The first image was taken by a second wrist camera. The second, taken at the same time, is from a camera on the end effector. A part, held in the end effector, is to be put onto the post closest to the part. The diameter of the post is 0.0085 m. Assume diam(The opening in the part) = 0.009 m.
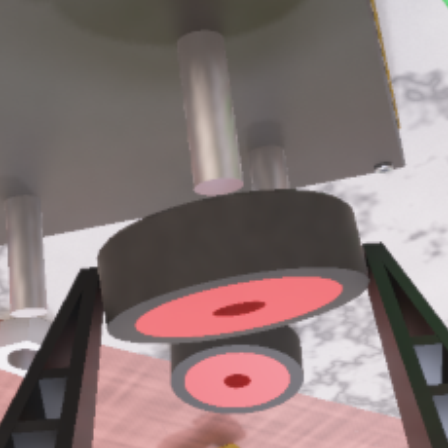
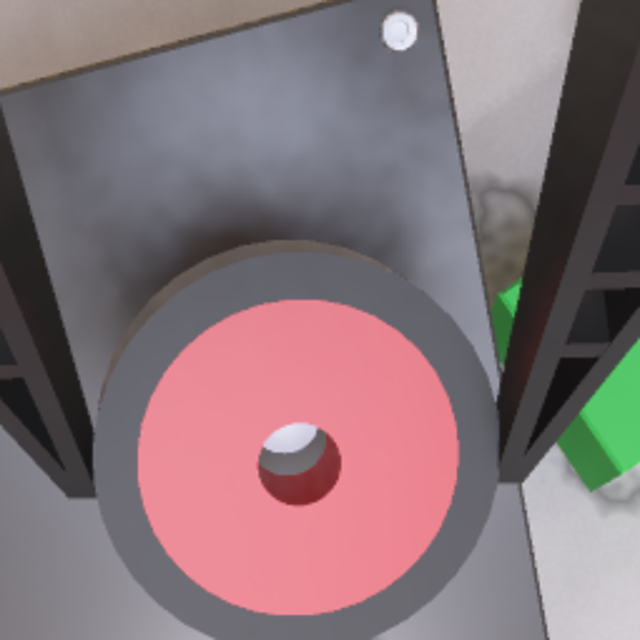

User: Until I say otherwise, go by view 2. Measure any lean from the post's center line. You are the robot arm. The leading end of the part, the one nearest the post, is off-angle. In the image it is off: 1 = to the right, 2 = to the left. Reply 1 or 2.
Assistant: 2
